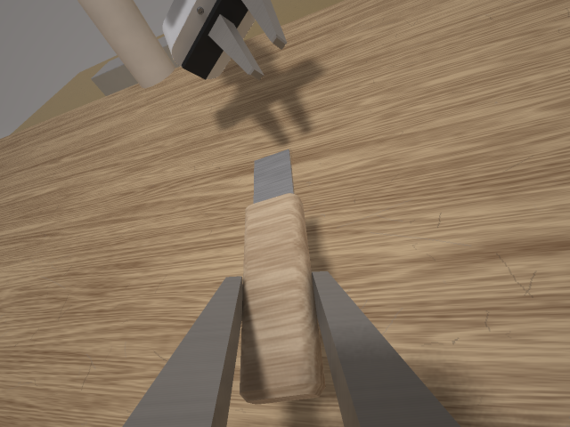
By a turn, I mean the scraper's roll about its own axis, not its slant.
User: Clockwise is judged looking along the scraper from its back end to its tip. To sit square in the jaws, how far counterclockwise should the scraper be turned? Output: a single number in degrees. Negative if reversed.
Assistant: -21
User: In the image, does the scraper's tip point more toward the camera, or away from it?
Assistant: away
